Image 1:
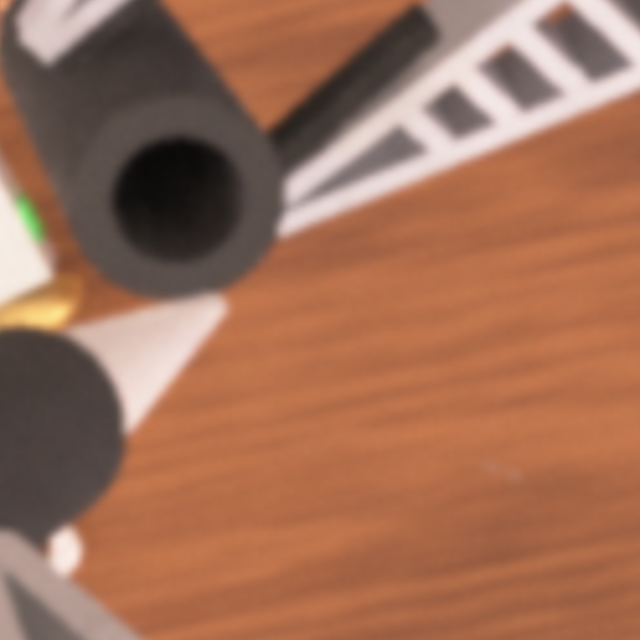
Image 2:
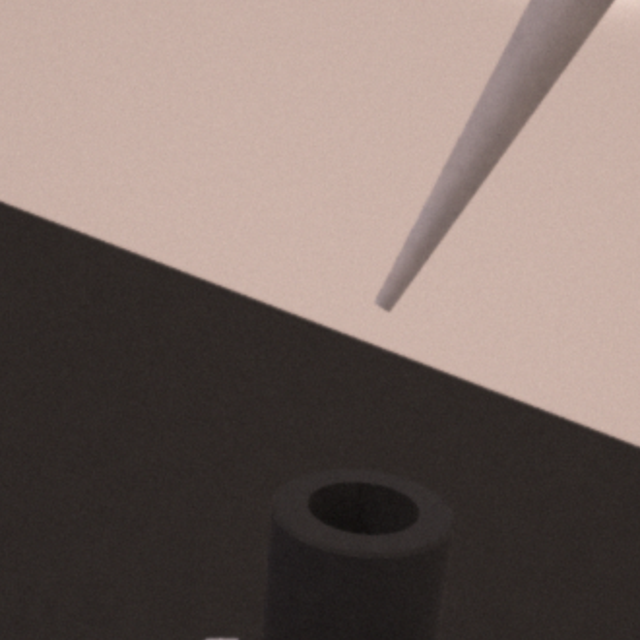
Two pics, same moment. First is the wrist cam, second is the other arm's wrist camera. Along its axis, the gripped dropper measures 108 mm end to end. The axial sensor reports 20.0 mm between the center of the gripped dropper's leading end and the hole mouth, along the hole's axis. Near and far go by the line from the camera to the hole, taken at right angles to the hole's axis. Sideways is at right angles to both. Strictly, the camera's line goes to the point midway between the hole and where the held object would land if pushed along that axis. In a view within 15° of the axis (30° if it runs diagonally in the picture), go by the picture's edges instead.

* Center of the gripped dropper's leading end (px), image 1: (214, 305)
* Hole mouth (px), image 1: (177, 199)
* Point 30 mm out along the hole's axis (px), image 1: (261, 337)
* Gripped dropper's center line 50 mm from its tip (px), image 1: (28, 424)
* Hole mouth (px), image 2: (363, 507)
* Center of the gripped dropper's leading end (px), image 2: (381, 307)
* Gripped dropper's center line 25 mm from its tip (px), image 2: (529, 66)
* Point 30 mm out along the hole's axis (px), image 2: (395, 202)
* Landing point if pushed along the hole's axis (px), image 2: (361, 498)
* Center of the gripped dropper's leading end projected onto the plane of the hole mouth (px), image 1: (163, 217)
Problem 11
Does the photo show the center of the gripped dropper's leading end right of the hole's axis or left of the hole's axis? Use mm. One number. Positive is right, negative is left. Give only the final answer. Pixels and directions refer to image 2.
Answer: -0.2
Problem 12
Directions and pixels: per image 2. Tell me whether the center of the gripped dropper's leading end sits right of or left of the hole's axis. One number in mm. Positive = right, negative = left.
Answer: -0.2
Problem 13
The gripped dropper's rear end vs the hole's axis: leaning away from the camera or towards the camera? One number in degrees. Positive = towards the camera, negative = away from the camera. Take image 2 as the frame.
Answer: -9
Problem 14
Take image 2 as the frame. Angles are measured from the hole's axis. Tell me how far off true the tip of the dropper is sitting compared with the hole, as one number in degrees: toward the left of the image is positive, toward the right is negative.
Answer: 26°
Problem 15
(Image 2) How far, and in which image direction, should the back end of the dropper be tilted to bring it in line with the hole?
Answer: 26° to the left
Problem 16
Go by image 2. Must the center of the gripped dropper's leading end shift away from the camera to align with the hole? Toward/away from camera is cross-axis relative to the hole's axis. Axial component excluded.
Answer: No
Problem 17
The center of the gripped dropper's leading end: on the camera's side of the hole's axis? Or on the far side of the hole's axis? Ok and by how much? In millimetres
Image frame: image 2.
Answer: Far side, 1.9 mm
